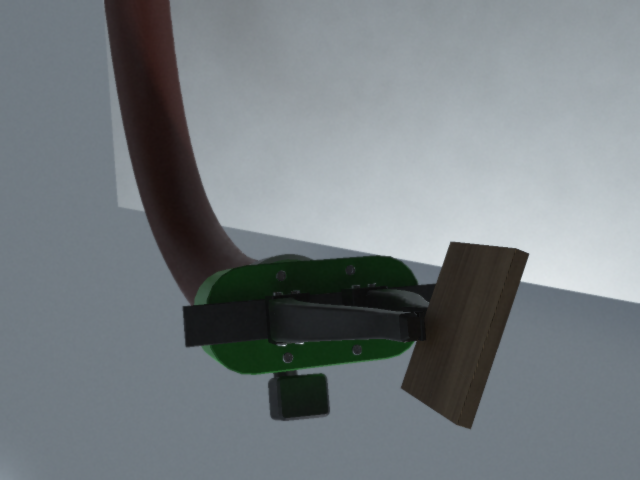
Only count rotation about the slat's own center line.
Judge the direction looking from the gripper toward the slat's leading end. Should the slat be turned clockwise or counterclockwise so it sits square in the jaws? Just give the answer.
Clockwise
